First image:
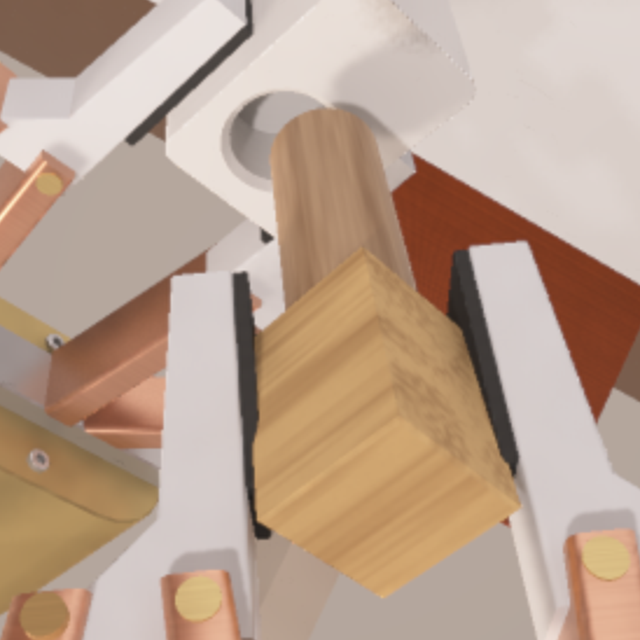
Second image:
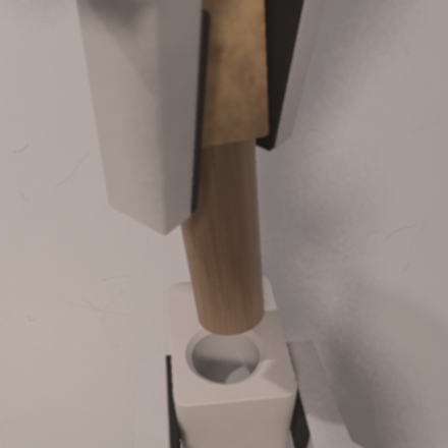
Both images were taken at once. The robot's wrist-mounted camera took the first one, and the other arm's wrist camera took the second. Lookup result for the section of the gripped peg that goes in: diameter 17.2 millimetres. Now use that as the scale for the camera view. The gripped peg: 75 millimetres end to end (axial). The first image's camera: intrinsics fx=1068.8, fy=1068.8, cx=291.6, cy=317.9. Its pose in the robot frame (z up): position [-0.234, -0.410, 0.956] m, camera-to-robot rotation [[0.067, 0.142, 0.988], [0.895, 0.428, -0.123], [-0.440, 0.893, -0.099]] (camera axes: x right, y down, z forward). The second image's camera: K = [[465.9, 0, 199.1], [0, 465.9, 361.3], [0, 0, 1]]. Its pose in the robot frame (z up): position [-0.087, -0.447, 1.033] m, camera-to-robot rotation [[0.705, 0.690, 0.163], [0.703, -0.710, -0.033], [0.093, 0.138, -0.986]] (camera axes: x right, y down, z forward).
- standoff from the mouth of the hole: 8.1 mm
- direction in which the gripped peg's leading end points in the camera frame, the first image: [-0.07, -0.61, 0.79]
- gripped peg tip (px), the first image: (324, 157)
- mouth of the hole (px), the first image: (284, 143)
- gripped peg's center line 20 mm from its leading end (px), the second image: (222, 245)
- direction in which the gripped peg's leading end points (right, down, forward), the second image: [0.14, 0.69, 0.71]
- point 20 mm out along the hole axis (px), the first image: (290, 220)
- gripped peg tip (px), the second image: (230, 312)
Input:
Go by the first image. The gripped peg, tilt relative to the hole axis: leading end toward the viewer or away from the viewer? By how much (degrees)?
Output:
7° away
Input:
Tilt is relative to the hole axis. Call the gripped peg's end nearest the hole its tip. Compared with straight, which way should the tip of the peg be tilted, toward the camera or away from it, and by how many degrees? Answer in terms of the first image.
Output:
Toward the camera, 7°
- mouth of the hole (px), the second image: (225, 352)
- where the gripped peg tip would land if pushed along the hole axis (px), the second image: (230, 334)
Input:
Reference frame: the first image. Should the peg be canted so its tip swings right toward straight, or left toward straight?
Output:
Right
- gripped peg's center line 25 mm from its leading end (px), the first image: (340, 244)
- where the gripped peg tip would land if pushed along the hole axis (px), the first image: (320, 128)
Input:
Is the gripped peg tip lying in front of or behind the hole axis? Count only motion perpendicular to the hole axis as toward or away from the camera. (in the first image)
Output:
in front
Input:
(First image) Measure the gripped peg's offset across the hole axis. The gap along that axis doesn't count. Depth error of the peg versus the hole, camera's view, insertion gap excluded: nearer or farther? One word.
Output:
nearer
